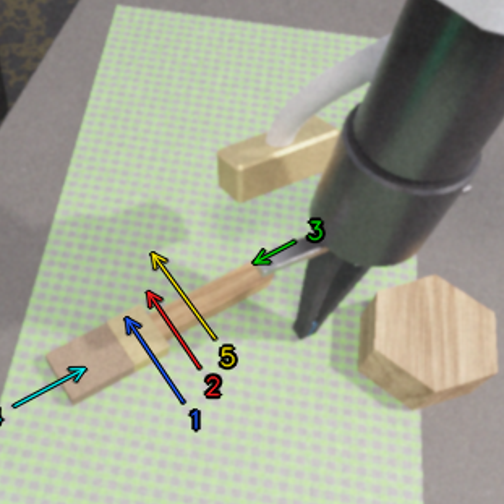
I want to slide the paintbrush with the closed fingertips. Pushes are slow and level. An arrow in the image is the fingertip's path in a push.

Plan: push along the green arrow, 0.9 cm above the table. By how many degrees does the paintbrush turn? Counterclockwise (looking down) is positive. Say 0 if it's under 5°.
0
